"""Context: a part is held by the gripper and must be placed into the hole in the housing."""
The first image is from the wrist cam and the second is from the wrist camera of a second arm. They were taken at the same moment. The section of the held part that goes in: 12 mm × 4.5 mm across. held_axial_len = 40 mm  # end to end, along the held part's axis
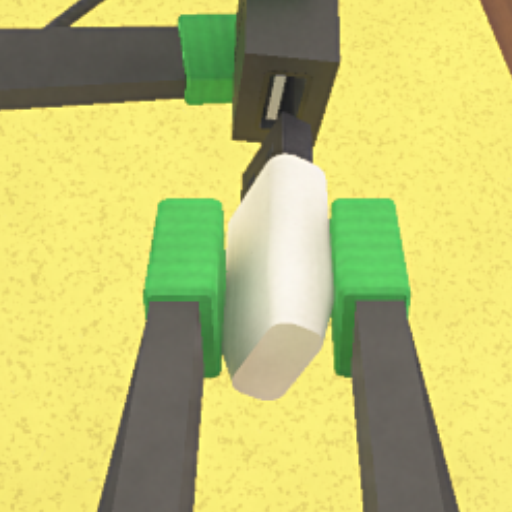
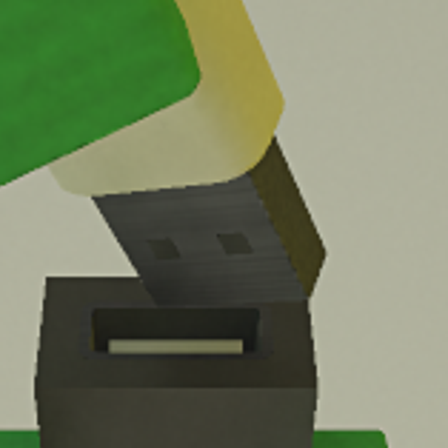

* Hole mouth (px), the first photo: (282, 104)
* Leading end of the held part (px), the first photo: (275, 150)
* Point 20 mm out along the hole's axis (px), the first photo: (281, 234)
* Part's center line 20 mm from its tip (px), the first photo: (276, 241)
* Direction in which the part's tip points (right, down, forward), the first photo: [-0.02, -0.63, 0.78]
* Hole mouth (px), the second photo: (176, 330)
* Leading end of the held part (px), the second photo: (241, 282)
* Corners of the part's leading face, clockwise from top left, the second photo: (176, 263), (329, 253), (311, 302), (156, 309)
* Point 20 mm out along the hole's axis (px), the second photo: (176, 76)
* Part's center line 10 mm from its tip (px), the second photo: (183, 172)
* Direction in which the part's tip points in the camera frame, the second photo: [0.40, 0.58, 0.71]
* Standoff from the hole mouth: 4.6 mm
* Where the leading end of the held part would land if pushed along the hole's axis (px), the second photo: (238, 332)
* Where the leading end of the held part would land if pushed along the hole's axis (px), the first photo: (276, 122)

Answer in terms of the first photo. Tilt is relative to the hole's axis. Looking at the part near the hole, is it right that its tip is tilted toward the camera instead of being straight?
No

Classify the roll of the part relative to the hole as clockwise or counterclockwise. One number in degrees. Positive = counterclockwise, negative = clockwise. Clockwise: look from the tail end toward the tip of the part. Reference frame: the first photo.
-21

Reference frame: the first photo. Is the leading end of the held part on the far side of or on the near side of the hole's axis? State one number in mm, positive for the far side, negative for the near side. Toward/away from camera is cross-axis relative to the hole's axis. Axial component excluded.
+4.4

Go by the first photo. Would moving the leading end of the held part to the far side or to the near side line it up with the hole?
Near side

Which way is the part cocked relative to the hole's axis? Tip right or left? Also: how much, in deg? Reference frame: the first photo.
Left, 1°

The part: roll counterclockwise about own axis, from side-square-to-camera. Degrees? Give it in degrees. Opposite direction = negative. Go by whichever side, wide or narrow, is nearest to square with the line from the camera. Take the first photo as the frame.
-29

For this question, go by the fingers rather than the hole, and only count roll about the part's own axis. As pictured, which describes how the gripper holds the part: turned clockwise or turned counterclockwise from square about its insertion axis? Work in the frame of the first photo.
It's held turned clockwise from square.

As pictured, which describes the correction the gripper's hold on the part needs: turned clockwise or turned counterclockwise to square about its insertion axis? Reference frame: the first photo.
It needs to be turned counterclockwise.

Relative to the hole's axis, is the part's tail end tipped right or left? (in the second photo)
Left
